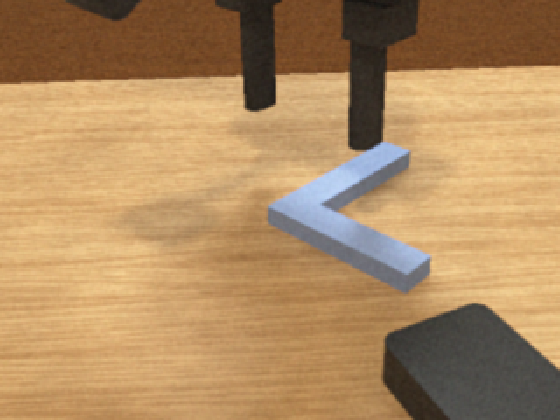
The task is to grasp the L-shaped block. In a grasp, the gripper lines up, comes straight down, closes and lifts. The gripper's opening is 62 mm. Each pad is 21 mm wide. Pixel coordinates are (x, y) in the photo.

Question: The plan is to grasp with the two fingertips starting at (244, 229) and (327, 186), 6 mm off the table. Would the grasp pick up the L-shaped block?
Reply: No.
